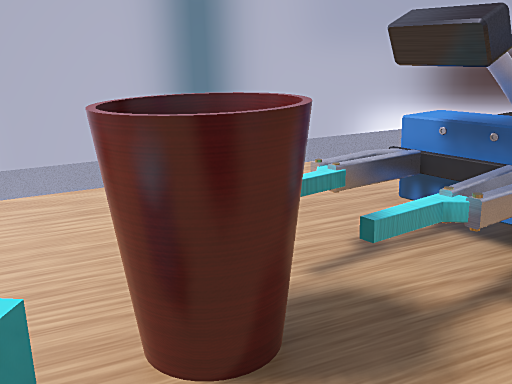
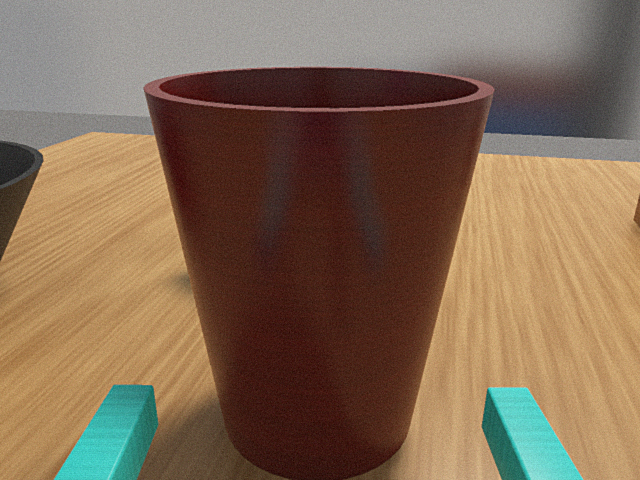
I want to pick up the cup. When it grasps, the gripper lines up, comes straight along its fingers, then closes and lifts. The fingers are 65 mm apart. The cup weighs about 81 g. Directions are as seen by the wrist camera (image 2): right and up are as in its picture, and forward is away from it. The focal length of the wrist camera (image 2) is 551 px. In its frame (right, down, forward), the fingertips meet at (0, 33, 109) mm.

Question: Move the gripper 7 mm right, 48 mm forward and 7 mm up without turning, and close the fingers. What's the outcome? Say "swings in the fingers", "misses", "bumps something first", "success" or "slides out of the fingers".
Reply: bumps something first
